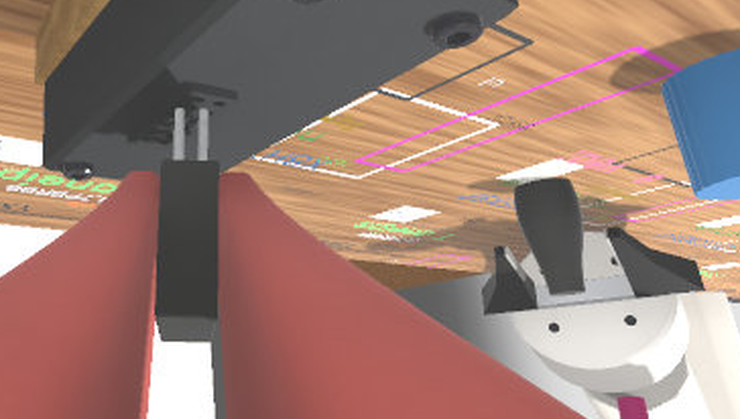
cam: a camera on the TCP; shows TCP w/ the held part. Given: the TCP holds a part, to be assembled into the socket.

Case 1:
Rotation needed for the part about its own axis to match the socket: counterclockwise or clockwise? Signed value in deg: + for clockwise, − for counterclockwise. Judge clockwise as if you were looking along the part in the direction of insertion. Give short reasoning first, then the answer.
Across its tip, its midline runs from [176, 135] to [206, 136]
Matched to the socket, that would run from [178, 132] to [204, 139]
So it's rolled about 30° counterclockwise
So: 30

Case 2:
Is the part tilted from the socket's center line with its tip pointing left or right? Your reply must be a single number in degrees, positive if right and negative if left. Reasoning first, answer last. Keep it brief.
Tip at [191, 136]
30 mm back along its center line: [186, 328]
If it were straight, that would be at [202, 329]
The difference has a component of 16.1 px left
At about 7.02 px/mm, that's 16.1 / 7.02 = 2.3 mm
Its tail end leans asin(2.3 / 30) = 4° that way, so its tip points right
So: 4

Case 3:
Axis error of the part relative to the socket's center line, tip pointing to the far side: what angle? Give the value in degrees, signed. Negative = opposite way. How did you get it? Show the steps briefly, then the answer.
If it were straight, the part would be seen about 68° from end-on
It's seen about 64° from end-on
Its tail end leans 68 - 64 = 4° to the near side, so its tip points to the far side
So: 4

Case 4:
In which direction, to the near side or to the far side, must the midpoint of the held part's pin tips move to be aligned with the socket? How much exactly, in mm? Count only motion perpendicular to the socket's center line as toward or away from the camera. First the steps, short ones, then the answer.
Tip at [191, 136], socket at [179, 123]
Gap along the axis ≈ 2.4 mm
Pushed straight in, it lands at [190, 122]
Its miss has a component of 0.7 px to the near side
Scale that way ≈ 2.44 px/mm
Offset = 0.7 / 2.44 = 0.3 mm
So: 0.3 mm to the far side

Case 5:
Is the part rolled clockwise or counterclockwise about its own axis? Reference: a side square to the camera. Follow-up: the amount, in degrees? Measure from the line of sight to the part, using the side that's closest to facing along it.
0°
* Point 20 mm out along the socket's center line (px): [185, 246]
